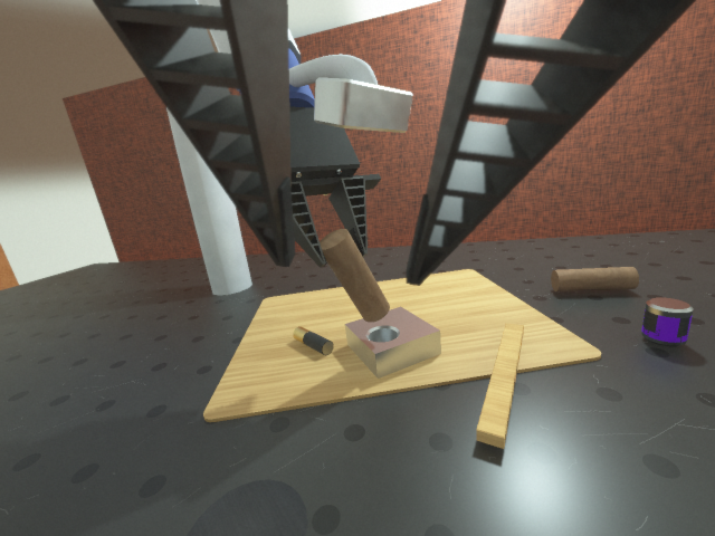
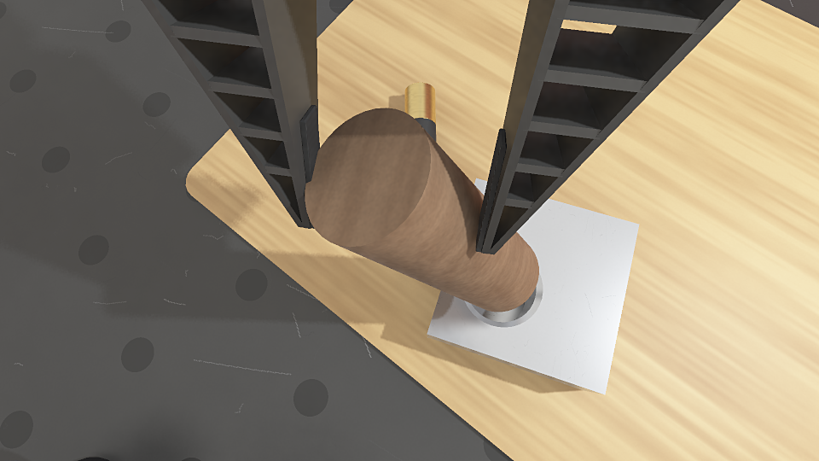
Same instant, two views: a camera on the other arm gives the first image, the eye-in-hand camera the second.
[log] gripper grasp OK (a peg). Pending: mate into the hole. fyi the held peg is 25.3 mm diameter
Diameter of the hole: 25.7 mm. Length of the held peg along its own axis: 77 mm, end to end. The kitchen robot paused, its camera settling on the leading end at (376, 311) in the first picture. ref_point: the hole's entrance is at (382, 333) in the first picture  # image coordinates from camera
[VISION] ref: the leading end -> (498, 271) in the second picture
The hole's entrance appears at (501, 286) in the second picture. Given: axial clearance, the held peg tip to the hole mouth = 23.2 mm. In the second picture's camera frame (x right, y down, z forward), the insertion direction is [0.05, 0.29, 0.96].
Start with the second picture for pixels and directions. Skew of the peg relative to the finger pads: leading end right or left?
right

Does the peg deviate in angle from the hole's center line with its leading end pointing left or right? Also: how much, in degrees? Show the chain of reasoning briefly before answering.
Leading end at (498, 271)
50 mm back along its center line: (431, 223)
If it were straight, that would be at (533, 224)
The difference has a component of 99.3 px left
At about 4.72 px/mm, that's 99.3 / 4.72 = 21.0 mm
Its tail end leans asin(21.0 / 50) = 25° that way, so its leading end points right
Answer: right, 25°

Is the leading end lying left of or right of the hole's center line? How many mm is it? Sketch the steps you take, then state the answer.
Leading end at (498, 271), hole at (501, 286)
Gap along the axis ≈ 23.2 mm
Pushed straight in, it lands at (489, 284)
Its miss has a component of 12.3 px left
Scale that way ≈ 2.75 px/mm
Offset = 12.3 / 2.75 = 4.5 mm
Answer: left, 4.5 mm

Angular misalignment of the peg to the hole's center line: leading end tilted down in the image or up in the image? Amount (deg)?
down, 2°
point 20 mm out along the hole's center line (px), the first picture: (380, 312)
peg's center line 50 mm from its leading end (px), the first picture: (349, 266)
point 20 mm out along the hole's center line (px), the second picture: (511, 276)
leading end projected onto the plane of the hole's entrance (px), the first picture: (378, 335)

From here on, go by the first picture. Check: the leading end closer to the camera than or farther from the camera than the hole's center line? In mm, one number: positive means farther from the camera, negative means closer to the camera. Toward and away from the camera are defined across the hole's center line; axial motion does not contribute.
-2.6
